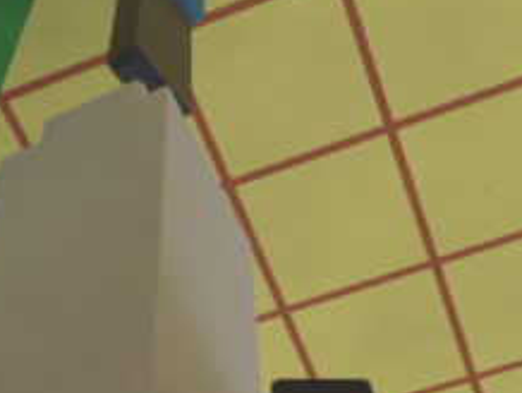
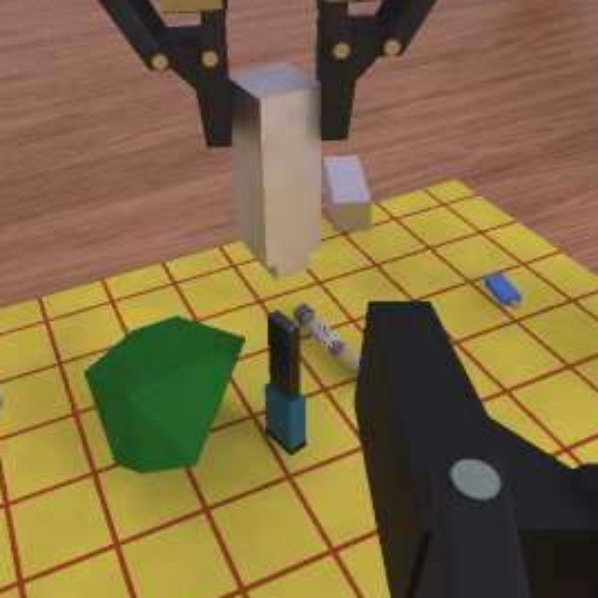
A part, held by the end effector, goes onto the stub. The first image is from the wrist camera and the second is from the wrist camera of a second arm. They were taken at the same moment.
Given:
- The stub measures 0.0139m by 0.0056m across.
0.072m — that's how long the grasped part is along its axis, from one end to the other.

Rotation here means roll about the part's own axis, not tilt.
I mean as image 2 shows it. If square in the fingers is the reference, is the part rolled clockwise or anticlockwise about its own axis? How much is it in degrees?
anticlockwise, 25°
